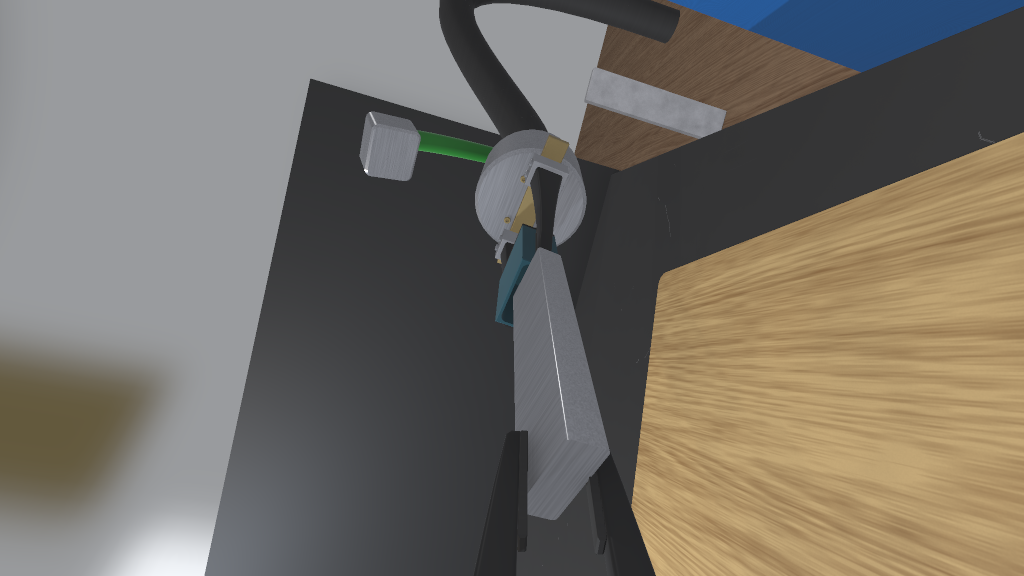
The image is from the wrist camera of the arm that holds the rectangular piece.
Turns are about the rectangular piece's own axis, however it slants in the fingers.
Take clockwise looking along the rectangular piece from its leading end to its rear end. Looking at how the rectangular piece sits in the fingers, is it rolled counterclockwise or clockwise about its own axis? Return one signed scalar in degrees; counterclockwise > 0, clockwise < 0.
23
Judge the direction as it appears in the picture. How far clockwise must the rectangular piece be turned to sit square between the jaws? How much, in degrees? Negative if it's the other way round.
-23
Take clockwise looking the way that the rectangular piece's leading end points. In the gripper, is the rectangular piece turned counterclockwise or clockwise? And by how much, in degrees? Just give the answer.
clockwise, 23 degrees
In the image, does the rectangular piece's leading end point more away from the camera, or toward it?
away
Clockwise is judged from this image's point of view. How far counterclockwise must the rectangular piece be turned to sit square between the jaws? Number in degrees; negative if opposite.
23
